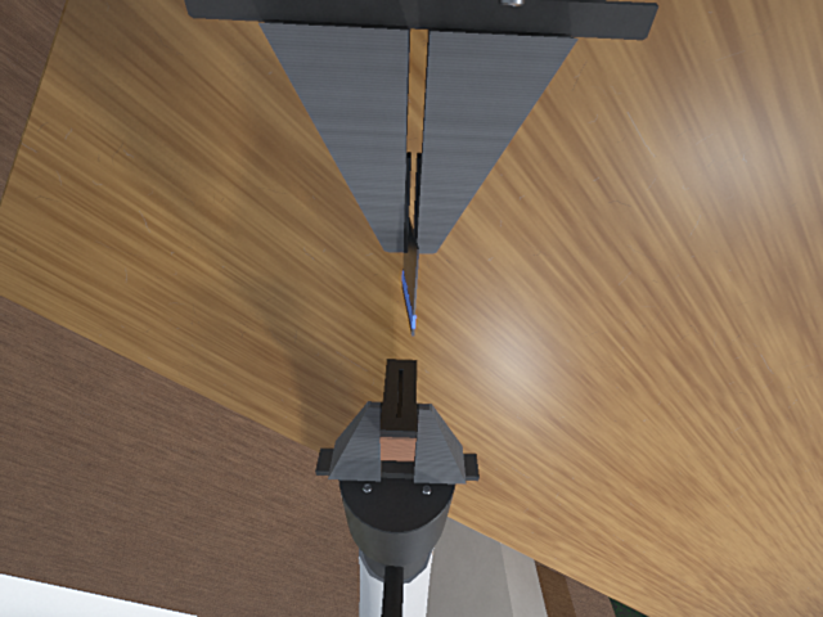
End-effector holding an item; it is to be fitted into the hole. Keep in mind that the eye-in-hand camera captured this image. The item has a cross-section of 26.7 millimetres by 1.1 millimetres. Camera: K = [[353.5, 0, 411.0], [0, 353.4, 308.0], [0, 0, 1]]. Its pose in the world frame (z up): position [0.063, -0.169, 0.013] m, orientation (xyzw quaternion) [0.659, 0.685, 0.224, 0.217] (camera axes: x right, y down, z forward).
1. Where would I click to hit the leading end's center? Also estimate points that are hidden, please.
[407, 310]
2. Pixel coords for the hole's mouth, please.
[400, 391]
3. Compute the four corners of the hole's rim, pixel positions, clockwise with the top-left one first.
[399, 369], [403, 369], [401, 417], [396, 417]
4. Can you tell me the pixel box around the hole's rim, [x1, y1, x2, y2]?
[396, 369, 403, 417]
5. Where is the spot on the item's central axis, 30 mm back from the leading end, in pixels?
[410, 242]
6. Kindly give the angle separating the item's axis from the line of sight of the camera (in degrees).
47°
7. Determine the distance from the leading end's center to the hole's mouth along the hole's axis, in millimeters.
52.0 mm
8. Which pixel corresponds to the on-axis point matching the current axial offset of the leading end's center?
[402, 309]
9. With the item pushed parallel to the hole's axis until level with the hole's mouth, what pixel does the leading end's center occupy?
[404, 392]
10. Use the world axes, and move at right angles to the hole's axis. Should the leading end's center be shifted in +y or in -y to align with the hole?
-y
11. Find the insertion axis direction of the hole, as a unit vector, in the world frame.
[1.00, 0.00, -0.08]
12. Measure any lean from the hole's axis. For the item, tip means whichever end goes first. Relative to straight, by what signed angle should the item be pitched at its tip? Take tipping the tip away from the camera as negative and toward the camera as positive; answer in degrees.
+2°
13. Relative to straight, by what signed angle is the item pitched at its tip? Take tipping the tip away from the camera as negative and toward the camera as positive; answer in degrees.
-2°
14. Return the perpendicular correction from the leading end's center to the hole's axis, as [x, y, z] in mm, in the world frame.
[0.0, -2.0, -0.3]
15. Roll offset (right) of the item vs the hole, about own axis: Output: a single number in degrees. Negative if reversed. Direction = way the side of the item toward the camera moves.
10
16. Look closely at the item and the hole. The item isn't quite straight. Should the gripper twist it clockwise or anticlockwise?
clockwise
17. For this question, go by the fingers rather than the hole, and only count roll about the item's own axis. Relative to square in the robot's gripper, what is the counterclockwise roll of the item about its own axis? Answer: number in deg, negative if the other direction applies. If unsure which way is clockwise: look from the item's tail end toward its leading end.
10
